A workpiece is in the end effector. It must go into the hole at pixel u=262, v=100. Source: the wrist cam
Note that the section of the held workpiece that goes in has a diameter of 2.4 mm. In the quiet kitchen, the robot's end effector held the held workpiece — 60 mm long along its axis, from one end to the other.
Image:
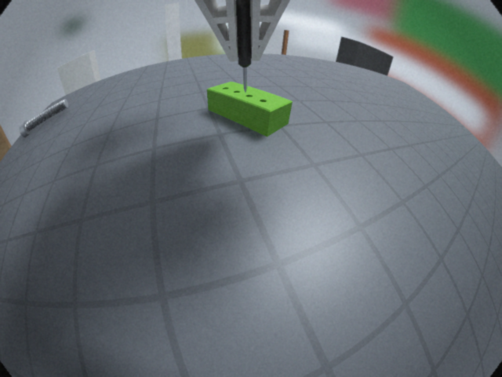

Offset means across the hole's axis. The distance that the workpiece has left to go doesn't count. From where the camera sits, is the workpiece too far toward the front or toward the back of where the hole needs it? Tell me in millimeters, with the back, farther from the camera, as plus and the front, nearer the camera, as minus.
-5.0 mm
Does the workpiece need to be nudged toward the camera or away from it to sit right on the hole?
Away from it
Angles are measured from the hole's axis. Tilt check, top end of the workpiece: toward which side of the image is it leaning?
Left
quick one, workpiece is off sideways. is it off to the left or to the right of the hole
to the left
